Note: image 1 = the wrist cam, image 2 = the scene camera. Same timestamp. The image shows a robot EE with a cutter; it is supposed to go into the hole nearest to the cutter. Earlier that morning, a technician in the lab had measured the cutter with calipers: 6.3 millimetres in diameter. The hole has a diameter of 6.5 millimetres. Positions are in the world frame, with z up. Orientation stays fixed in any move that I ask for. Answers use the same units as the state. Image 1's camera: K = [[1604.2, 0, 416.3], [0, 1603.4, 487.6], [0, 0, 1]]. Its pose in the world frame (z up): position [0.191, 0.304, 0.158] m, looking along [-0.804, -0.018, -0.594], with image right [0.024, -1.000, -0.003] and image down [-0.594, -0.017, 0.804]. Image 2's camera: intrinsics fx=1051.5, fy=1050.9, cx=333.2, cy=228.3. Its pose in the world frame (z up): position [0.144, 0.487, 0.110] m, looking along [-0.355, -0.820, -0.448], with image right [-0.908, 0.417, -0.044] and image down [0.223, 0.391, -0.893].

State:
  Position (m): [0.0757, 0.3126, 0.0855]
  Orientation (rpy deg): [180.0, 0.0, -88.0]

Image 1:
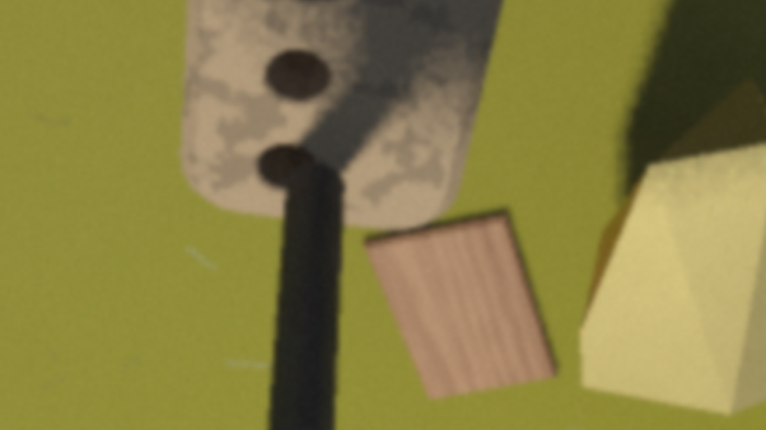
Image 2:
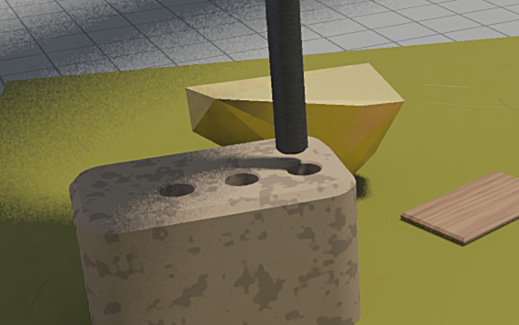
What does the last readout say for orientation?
[180.0, 0.0, -88.0]
